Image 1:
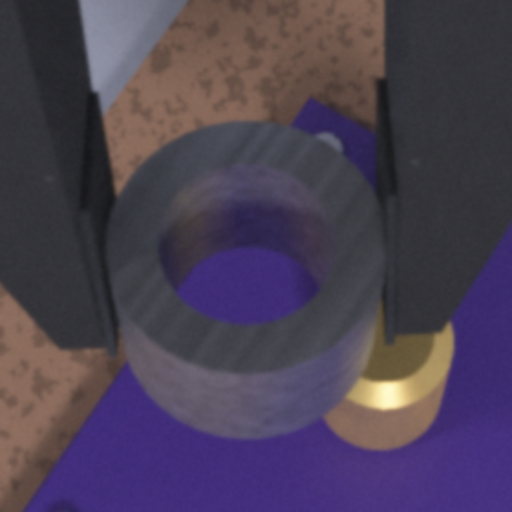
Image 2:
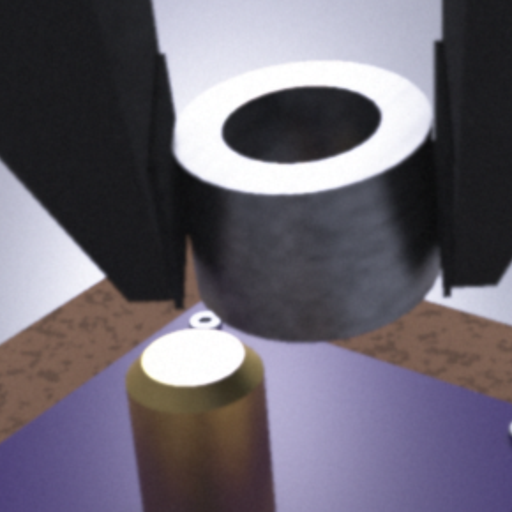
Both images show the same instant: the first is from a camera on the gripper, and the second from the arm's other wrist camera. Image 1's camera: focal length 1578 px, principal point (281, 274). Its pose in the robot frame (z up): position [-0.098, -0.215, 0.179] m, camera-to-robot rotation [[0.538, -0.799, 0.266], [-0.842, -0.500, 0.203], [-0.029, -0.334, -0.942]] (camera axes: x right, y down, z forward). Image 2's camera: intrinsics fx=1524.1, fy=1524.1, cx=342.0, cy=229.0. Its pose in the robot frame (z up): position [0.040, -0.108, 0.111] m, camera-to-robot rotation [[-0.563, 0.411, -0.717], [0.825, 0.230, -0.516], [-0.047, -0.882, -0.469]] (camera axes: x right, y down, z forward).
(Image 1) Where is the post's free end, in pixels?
(384, 334)

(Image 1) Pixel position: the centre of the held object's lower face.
(248, 319)

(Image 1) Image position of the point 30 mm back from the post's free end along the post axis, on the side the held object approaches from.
(396, 224)

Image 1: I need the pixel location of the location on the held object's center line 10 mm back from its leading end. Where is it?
(247, 274)

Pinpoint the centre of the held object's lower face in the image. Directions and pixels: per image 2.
(319, 270)

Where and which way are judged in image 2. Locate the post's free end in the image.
(192, 356)

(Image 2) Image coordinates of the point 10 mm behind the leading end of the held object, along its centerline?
(308, 182)

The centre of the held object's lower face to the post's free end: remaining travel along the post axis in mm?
8.8 mm

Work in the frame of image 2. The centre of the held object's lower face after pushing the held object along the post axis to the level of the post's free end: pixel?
(323, 347)

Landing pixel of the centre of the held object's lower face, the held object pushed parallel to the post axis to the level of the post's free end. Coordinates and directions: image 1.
(252, 347)

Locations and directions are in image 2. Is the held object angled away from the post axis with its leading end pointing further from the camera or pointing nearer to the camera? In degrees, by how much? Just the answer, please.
5° further

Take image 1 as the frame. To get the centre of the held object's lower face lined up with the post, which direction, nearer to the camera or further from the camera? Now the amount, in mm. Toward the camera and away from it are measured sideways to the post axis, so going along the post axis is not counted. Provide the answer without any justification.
0.9 mm further
